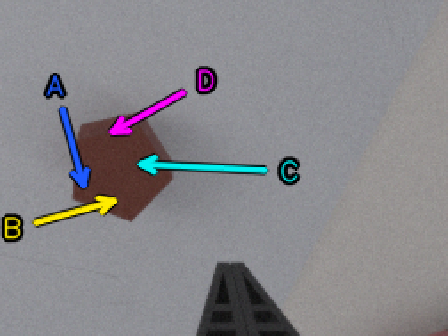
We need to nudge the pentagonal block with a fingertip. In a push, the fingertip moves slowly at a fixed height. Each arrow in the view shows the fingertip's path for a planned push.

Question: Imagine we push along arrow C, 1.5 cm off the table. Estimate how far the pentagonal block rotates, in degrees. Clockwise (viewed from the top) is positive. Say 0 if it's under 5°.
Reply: 0
